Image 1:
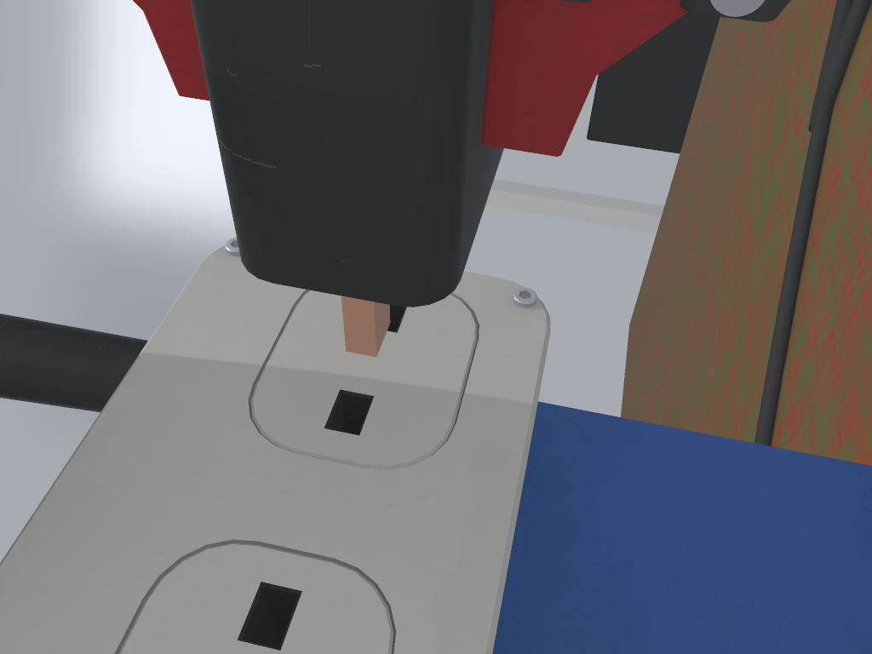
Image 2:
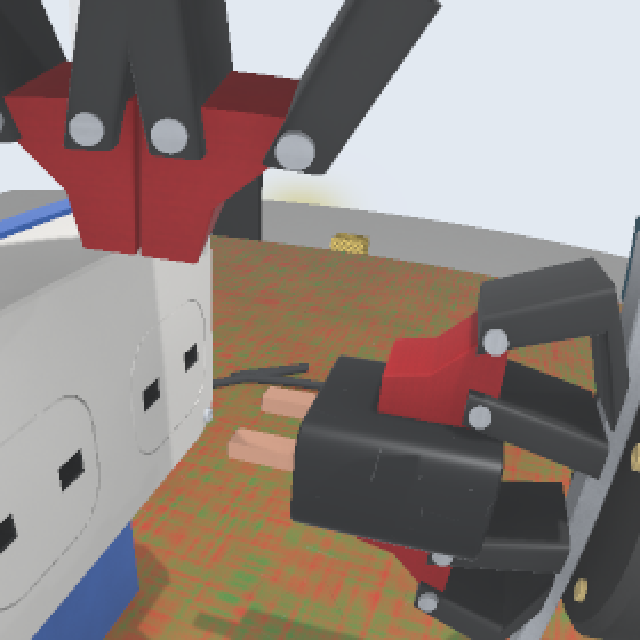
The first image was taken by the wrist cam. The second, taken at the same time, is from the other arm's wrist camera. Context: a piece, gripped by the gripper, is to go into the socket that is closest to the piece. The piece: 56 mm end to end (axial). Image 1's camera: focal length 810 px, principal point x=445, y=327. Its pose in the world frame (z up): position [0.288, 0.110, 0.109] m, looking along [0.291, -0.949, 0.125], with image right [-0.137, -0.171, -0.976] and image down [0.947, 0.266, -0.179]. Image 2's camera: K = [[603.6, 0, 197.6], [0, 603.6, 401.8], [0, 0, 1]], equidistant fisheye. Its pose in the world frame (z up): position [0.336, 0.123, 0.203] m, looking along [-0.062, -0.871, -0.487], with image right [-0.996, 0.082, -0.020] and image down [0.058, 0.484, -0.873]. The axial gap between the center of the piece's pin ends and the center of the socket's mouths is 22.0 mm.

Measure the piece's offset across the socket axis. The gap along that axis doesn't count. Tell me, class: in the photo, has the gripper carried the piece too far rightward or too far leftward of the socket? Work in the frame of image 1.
It has carried it too far rightward.
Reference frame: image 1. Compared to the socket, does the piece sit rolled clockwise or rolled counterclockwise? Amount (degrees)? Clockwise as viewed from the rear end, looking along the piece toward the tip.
clockwise, 1 degree
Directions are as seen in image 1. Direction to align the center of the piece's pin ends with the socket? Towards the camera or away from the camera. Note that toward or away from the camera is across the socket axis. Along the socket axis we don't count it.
away
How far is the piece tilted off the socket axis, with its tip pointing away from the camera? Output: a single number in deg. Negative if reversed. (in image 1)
0
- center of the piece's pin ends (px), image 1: x=391, y=283
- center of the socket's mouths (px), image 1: x=369, y=360
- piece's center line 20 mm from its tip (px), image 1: x=388, y=160
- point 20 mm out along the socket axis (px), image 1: x=365, y=267
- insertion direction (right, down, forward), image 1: [-0.04, 0.70, 0.71]
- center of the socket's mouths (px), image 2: x=172, y=375
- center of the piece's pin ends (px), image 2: x=249, y=418
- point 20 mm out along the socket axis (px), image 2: x=248, y=389
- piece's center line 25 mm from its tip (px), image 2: x=354, y=439
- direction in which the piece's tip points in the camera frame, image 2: [-0.91, -0.18, 0.37]
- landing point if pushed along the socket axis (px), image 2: x=165, y=401
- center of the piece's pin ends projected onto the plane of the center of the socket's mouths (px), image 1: x=393, y=387
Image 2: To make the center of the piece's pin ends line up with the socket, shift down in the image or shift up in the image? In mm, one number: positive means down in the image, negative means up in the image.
-6.8
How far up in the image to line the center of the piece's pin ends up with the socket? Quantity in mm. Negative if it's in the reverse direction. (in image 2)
6.8
